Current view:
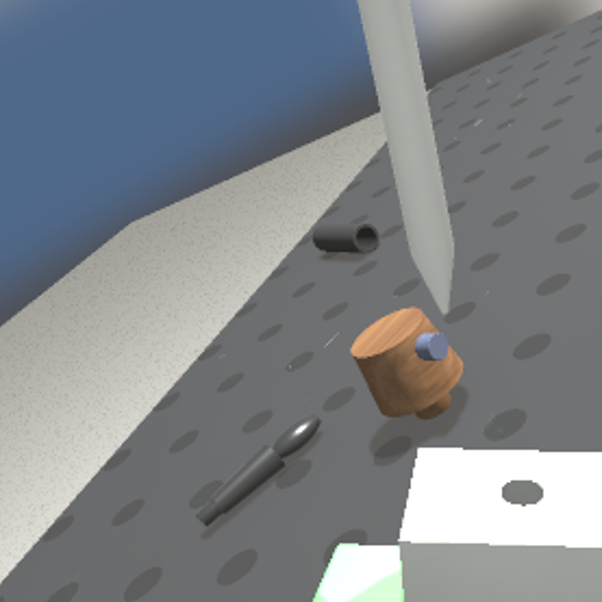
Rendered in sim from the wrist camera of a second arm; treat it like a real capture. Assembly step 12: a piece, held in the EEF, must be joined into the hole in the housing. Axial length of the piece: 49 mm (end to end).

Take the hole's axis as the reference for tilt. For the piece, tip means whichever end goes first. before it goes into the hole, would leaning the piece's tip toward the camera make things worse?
yes
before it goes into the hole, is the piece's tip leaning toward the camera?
yes
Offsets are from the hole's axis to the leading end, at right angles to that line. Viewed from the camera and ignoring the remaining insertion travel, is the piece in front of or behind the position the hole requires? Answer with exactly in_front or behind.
in_front
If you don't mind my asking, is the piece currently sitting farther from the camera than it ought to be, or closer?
closer
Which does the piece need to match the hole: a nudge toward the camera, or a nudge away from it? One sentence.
It needs a nudge away from the camera.
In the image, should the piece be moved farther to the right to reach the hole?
Yes
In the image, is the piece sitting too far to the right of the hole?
No
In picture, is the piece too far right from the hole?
No
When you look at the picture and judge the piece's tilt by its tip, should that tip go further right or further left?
The tip should go further left.
